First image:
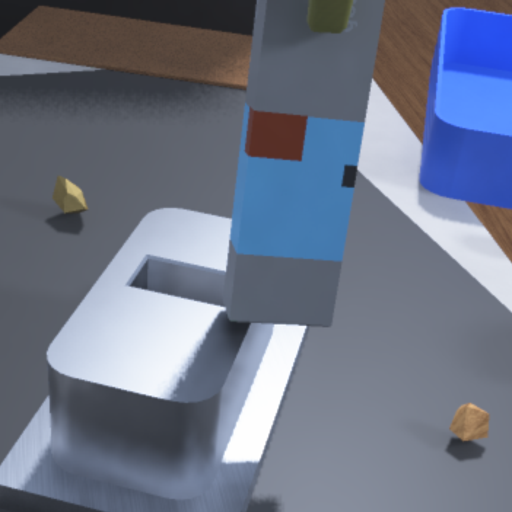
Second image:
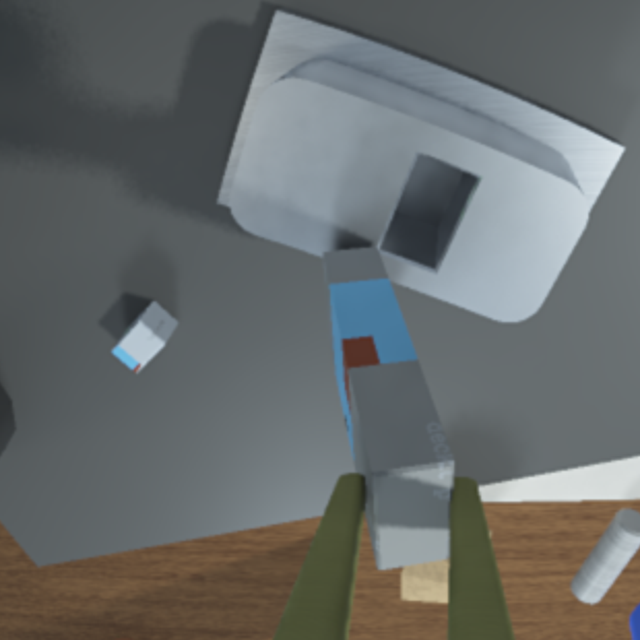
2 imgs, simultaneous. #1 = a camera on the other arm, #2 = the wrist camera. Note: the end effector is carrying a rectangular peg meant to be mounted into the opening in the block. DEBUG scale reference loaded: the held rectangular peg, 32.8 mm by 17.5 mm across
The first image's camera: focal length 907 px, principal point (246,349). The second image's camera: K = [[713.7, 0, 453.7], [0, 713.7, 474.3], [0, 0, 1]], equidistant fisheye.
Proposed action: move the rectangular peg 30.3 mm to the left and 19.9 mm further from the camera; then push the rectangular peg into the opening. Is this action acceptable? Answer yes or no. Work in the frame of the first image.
No. Swing the rectangular peg's back end 15° nearer to the camera, pivoting on its tip. Twist it 21° clockwise, as seen from its back end. Then make that move, and push it straight in.
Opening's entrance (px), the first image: (187,280)
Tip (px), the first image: (275,315)
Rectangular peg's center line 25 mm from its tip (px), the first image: (286,240)
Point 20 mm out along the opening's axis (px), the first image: (190,229)
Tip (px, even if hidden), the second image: (351,292)
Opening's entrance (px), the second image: (427,214)
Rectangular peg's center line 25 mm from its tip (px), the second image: (362,332)
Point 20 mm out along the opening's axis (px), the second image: (424,238)
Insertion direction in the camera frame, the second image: [0.01, -0.66, 0.75]
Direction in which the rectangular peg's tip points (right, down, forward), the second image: [-0.24, -0.69, 0.68]
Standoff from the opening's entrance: 3.1 mm
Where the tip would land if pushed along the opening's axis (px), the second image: (352,288)
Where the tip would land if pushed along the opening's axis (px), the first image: (274,323)
